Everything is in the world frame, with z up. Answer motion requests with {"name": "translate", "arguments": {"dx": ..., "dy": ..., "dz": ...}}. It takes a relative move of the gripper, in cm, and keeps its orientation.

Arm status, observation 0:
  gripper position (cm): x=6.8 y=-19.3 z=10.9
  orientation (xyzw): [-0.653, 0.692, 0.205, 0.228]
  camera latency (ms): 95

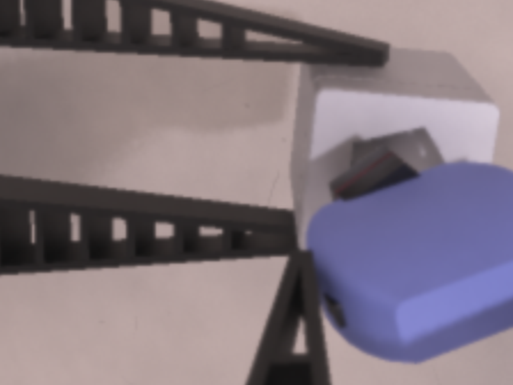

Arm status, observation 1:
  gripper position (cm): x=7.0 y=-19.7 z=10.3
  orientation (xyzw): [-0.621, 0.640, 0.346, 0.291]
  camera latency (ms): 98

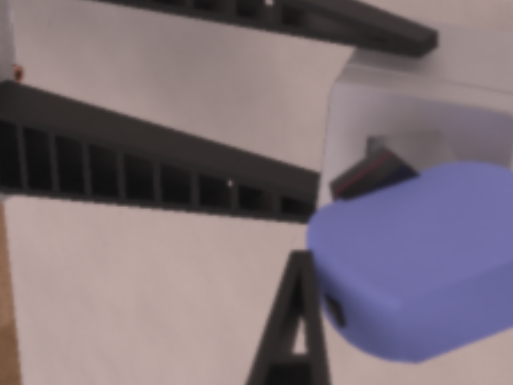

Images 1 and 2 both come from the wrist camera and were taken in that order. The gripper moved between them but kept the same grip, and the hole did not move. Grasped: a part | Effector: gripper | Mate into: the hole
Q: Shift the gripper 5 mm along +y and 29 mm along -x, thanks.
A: {"name": "translate", "arguments": {"dx": -2.9, "dy": 0.5, "dz": 0.0}}
